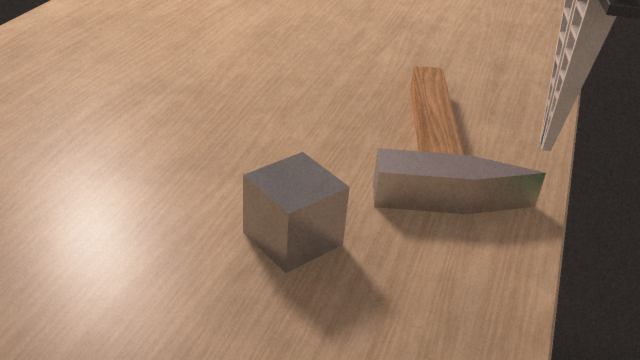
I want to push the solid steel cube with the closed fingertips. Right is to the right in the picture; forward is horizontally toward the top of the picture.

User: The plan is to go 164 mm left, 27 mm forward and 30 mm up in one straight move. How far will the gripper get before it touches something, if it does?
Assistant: All the way
